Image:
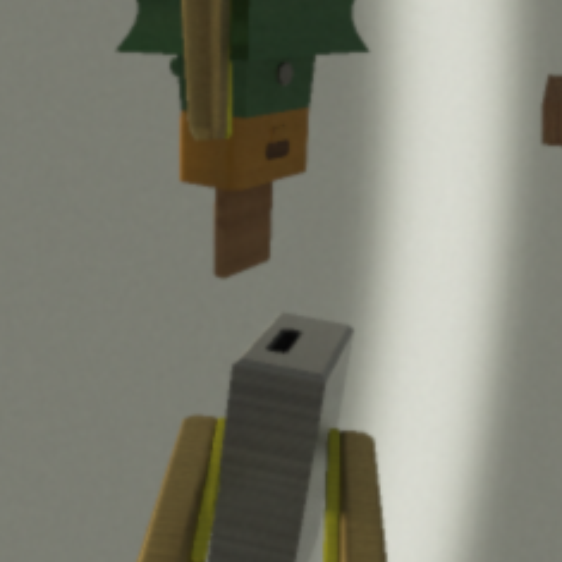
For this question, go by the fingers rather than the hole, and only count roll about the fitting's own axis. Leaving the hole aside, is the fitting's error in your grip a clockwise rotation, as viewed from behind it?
Yes
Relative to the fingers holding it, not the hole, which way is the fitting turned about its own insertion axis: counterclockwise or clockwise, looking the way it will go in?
Clockwise
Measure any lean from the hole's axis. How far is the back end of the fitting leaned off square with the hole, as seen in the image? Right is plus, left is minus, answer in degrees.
-4.7°
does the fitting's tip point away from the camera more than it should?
yes
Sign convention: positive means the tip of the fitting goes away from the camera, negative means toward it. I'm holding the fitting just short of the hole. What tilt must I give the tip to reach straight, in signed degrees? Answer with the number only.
-6.5
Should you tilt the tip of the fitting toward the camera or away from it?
toward
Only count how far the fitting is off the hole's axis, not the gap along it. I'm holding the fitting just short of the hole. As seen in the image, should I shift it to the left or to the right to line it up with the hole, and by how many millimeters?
To the right, 9.5 mm
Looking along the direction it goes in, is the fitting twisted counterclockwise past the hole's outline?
No.
